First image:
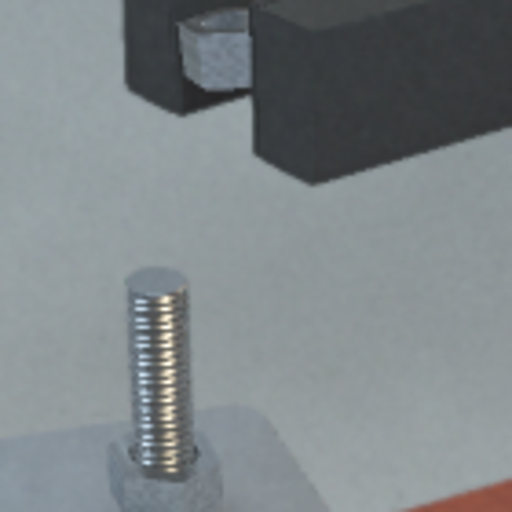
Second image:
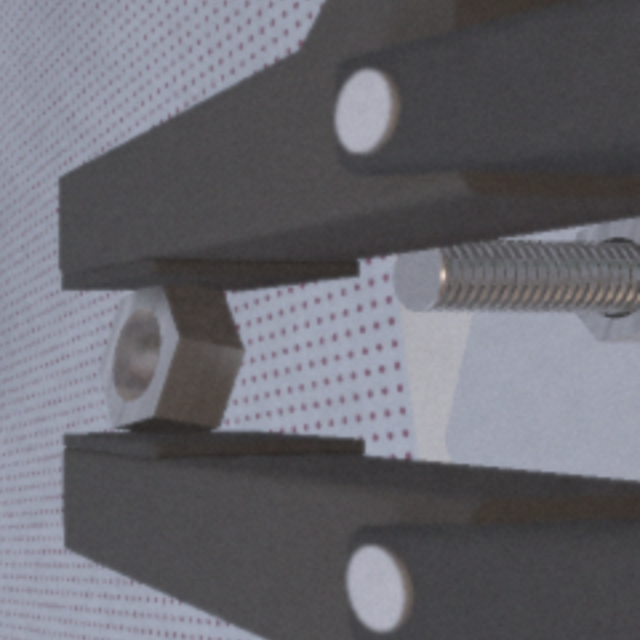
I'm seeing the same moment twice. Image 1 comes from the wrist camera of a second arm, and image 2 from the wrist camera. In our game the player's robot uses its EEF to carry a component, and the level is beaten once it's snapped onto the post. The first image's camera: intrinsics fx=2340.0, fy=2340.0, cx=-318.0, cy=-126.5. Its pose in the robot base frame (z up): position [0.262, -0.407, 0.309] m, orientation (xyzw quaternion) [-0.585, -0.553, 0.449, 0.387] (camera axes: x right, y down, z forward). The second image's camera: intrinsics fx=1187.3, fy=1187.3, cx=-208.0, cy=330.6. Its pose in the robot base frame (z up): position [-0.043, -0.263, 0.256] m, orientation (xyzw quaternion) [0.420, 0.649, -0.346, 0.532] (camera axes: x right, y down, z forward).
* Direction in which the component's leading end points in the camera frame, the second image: [0.97, 0.18, 0.19]
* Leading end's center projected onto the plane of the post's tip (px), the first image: (252, 293)
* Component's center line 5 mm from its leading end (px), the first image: (241, 34)
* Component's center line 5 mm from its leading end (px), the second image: (153, 358)
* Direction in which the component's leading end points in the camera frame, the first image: [0.16, 0.98, 0.14]
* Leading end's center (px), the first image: (246, 74)
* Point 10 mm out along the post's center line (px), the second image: (331, 274)
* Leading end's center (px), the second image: (201, 367)
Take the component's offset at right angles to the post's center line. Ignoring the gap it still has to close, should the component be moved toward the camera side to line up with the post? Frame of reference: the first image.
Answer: No
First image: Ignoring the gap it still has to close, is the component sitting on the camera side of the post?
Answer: Yes
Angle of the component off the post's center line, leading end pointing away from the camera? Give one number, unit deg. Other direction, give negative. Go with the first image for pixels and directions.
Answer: -8
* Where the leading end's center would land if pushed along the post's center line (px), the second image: (471, 366)
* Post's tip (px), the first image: (156, 280)
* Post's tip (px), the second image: (416, 275)
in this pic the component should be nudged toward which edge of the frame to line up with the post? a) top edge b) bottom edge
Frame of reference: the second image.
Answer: a
